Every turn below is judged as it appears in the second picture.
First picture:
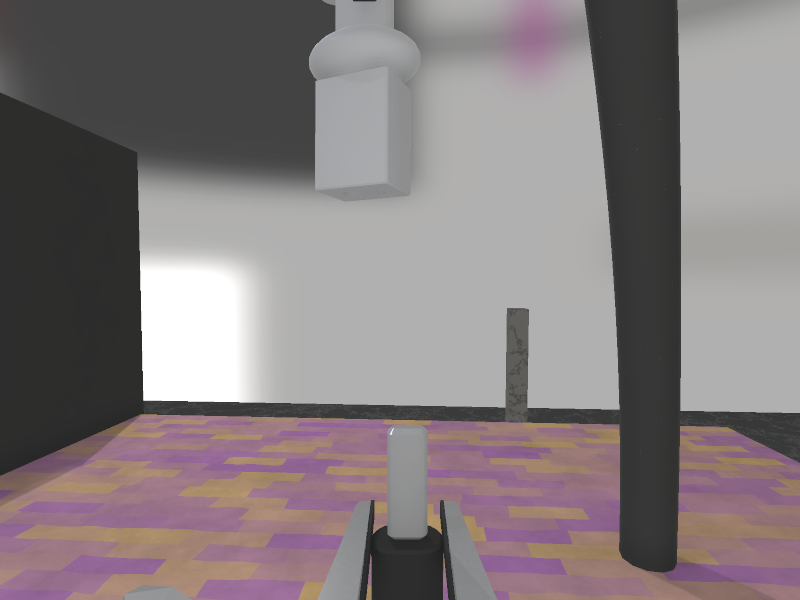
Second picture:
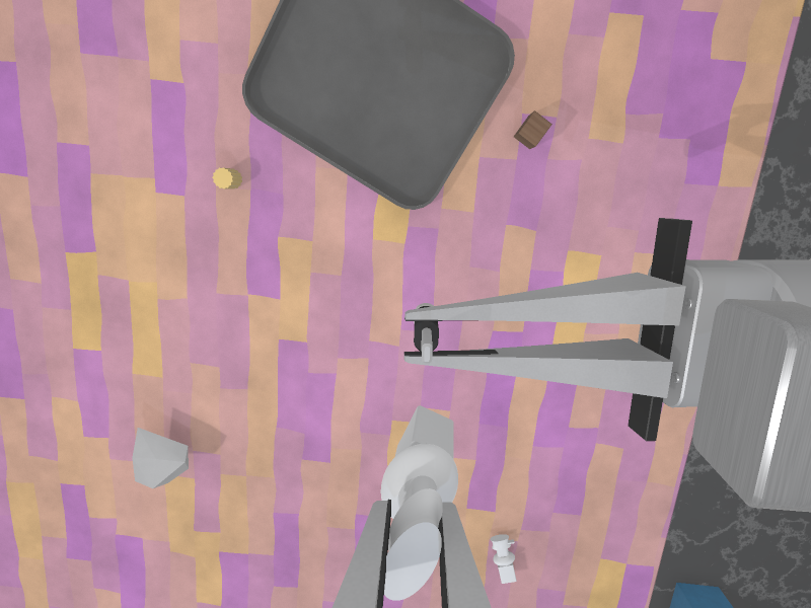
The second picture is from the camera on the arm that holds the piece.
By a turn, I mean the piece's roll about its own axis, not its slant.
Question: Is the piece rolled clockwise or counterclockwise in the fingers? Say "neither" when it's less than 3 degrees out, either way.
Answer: clockwise
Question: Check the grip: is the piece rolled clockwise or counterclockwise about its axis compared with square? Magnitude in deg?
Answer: clockwise, 24 degrees
